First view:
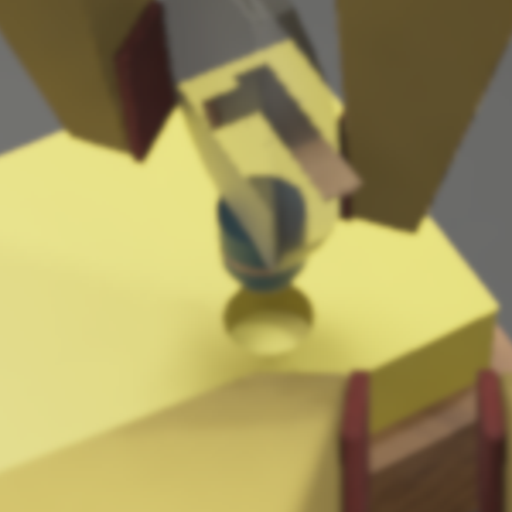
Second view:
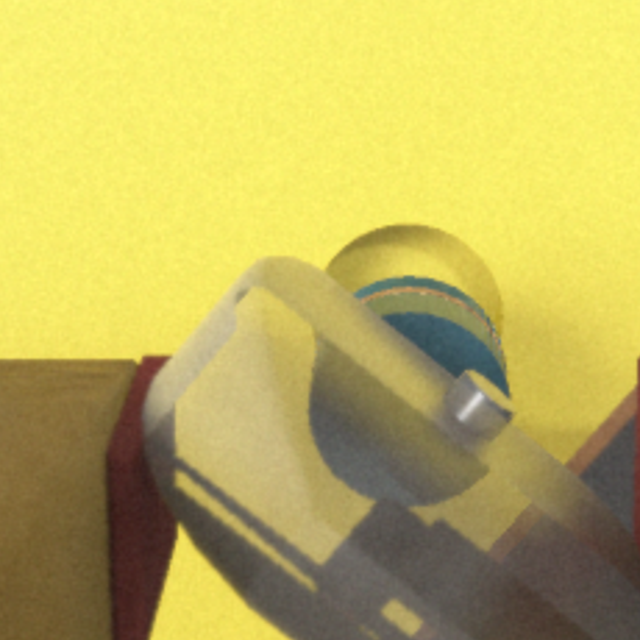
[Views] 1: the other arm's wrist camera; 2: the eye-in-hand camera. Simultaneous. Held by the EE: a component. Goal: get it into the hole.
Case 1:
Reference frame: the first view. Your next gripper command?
It's lined up and straight, so slide it straight in.
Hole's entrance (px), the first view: (268, 315)
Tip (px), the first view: (265, 262)
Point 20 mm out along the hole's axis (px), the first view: (258, 209)
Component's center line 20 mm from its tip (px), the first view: (255, 144)
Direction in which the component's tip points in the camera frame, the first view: [-0.03, 0.55, 0.84]
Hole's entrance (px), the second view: (407, 317)
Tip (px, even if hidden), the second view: (409, 361)
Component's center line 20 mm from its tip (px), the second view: (410, 473)
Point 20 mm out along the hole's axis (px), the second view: (406, 416)
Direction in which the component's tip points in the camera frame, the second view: [0.00, -0.28, 0.96]
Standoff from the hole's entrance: 10.3 mm
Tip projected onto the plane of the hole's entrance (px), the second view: (409, 314)
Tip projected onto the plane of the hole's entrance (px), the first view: (270, 314)
